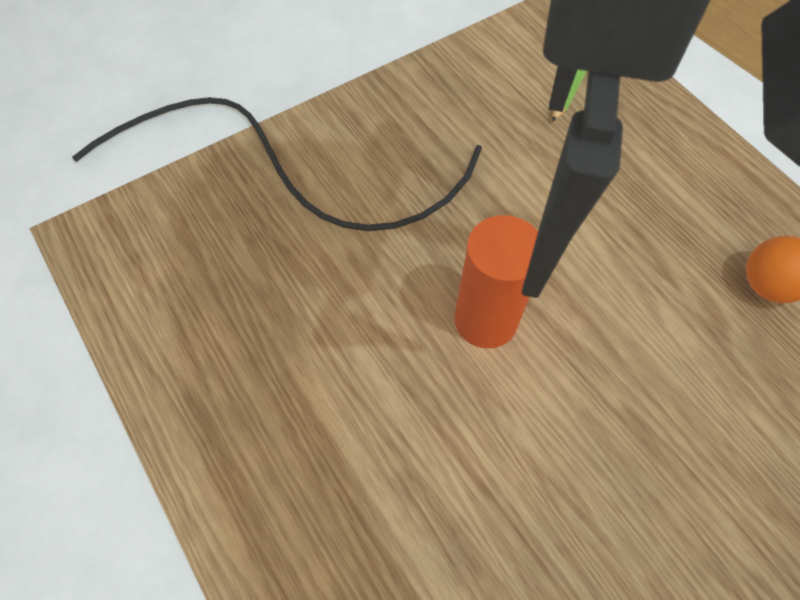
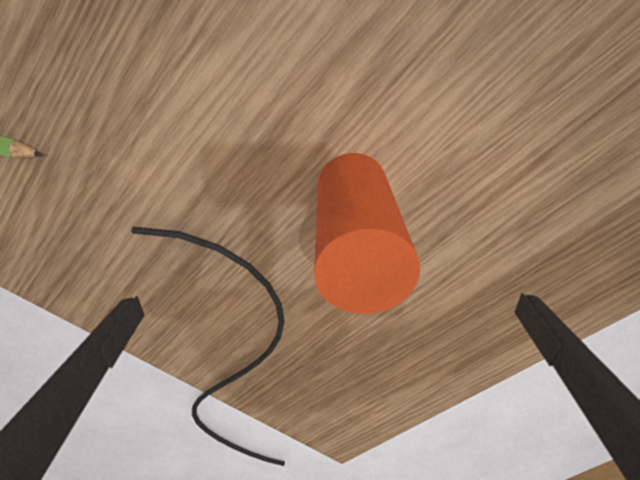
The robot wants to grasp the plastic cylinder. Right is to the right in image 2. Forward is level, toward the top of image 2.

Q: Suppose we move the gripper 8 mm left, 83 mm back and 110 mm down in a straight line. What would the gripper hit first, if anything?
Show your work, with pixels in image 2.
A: Path of the gripper's tip: (327, 304) to (312, 285)
Height above the table: 108 mm to -2 mm
After 125 mm, the body of the gripper hits the plastic cylinder at (375, 241).
Answer: The plastic cylinder
